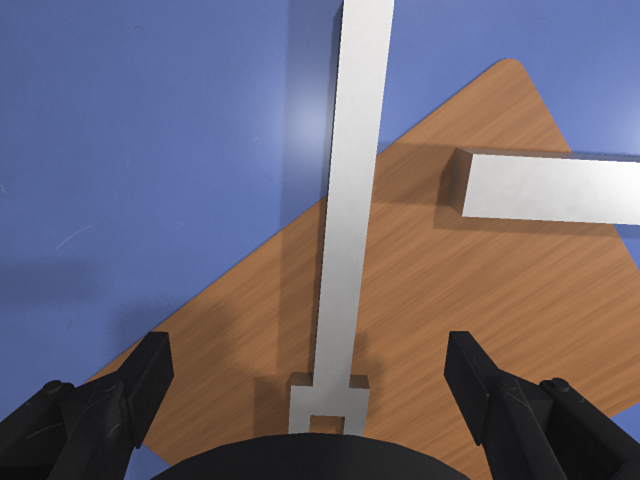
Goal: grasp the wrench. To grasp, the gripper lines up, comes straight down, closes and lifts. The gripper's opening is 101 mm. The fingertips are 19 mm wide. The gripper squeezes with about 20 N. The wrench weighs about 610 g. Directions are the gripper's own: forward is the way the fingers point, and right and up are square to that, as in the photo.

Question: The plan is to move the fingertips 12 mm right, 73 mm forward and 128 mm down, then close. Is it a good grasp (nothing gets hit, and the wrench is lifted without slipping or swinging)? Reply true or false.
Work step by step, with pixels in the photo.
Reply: Open fingertips: (248, 453) and (405, 451)
Their height above the table: 9 mm
Way in: clear.
The fingers overlap it by 3 mm from their tips.
Width at the pads: 46 mm
Once gripped, the pads press on it head-on.
Weight: about 610 g
Center of mass: (340, 280), 114 mm horizontally from the middle of where it's gripped
That's more twist than the pads can resist.
Answer: false

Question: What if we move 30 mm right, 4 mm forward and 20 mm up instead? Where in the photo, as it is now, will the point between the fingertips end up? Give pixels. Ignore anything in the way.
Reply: (393, 300)

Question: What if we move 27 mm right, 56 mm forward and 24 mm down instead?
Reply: (362, 328)

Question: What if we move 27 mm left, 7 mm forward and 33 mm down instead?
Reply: (243, 411)

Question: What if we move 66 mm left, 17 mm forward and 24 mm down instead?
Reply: (154, 377)
